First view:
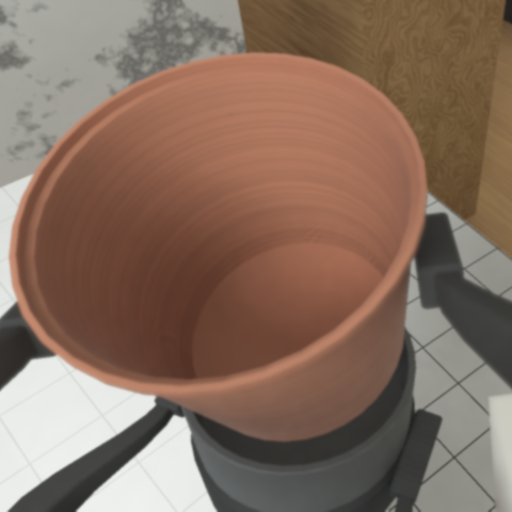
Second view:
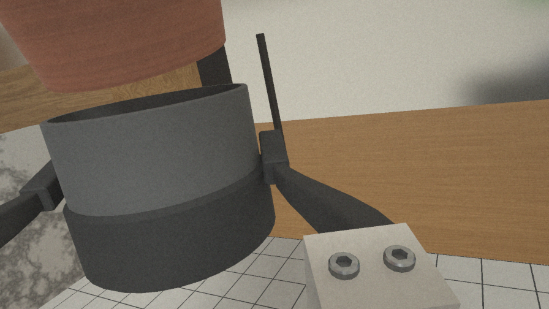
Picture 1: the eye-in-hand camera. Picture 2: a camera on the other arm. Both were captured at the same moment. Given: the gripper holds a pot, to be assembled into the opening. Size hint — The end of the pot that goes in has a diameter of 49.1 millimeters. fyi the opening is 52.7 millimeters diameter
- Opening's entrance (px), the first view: (300, 361)
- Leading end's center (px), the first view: (297, 332)
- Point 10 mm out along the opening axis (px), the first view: (298, 337)
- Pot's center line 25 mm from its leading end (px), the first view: (269, 280)
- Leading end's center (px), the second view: (140, 57)
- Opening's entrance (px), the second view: (151, 100)
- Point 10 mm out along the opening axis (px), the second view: (142, 65)
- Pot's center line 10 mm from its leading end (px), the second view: (126, 20)
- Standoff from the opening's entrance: 12 mm
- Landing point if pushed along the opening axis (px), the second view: (151, 100)
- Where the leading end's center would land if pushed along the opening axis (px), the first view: (300, 362)

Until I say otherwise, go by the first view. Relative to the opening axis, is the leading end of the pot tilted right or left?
Right

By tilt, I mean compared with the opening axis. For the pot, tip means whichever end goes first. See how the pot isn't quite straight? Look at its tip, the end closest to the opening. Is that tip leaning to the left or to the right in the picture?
Right

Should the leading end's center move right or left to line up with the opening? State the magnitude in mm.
0 mm

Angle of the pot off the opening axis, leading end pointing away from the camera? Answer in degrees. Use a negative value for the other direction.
11.5
